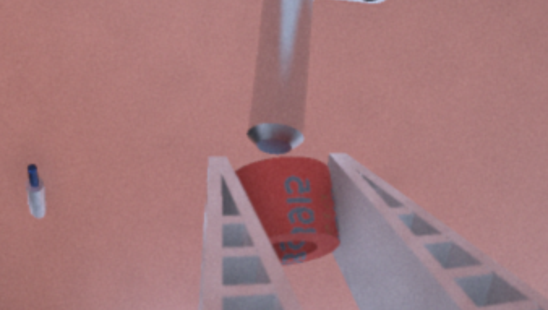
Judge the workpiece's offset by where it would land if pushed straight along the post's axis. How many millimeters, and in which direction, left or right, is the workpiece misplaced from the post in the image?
1.2 mm, right
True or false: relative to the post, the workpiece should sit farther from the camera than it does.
False
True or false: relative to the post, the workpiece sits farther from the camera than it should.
True
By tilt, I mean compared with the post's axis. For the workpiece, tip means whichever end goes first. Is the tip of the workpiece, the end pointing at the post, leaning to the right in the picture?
No
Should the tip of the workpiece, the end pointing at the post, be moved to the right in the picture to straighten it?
Yes
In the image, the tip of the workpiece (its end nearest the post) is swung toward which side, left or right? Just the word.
left
